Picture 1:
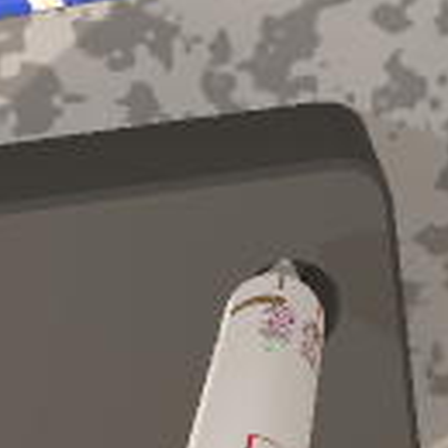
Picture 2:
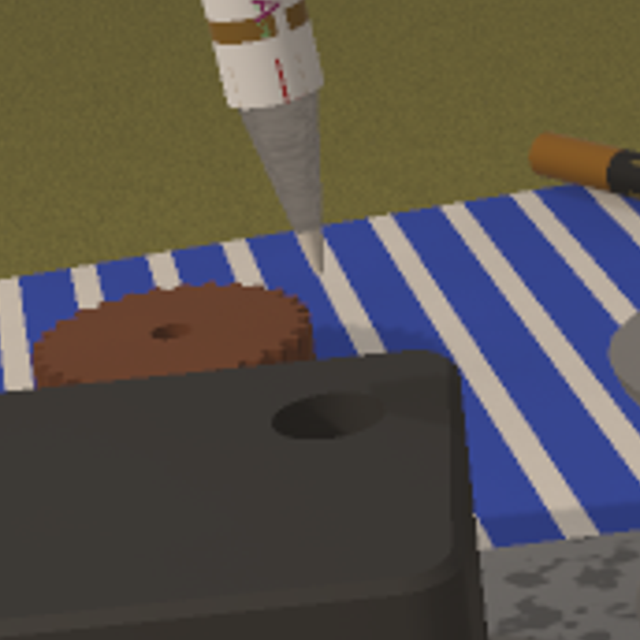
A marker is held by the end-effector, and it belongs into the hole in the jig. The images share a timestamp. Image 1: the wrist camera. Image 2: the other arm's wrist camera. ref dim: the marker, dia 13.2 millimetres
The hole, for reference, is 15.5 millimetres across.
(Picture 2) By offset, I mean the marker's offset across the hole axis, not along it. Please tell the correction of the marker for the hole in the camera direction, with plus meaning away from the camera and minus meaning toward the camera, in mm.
-12 mm

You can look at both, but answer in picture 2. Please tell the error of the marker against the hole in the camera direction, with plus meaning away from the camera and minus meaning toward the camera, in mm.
+12 mm

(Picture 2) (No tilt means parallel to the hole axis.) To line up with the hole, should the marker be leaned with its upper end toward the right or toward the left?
Its upper end should be leaned toward the right.

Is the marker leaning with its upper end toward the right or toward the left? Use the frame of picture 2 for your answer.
Its upper end is leaning toward the left.

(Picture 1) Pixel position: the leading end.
(285, 262)

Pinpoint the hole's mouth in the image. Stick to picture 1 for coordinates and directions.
(290, 308)

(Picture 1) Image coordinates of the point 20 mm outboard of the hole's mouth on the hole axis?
(297, 349)

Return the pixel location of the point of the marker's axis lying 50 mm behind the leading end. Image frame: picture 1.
(261, 384)

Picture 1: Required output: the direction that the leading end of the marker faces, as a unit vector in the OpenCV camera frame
[0.10, -0.33, 0.94]

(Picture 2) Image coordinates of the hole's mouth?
(328, 415)

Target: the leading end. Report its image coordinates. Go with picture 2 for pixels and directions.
(318, 272)

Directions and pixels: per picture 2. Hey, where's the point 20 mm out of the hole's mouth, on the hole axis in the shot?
(311, 275)

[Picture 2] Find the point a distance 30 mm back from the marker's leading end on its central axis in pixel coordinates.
(269, 66)

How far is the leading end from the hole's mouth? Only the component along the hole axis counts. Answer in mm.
16 mm

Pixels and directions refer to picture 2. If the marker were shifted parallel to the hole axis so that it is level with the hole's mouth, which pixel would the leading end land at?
(332, 381)

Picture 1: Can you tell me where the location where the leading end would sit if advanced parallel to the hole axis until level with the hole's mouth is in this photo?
(280, 233)

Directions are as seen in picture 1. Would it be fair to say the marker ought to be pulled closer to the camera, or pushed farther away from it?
pushed

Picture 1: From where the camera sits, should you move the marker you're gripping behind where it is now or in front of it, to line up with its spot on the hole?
Behind
